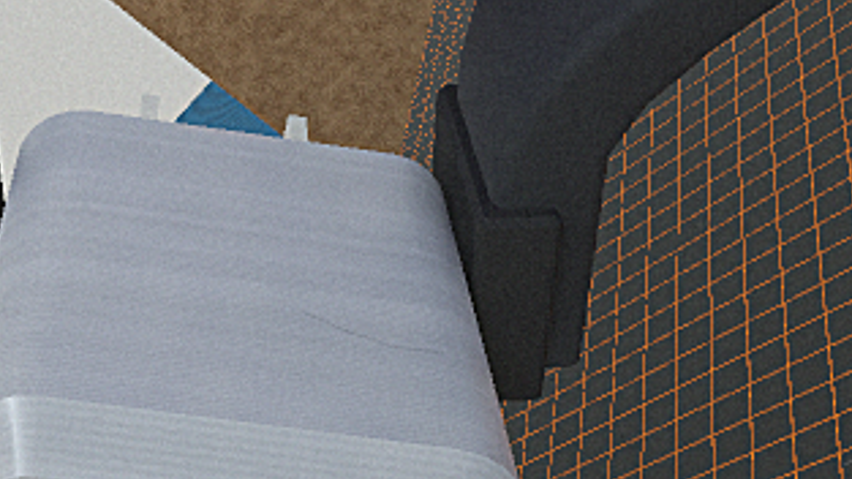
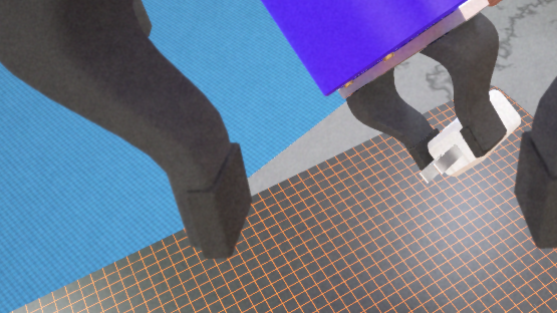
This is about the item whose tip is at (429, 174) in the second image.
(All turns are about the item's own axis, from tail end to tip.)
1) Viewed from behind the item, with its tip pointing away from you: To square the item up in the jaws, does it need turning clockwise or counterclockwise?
counterclockwise
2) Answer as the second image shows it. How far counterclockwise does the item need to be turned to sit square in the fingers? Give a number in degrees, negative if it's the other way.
-11
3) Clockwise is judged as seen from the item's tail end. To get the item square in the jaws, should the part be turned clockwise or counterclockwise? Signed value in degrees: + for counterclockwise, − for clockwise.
11
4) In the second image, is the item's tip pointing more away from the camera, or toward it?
toward
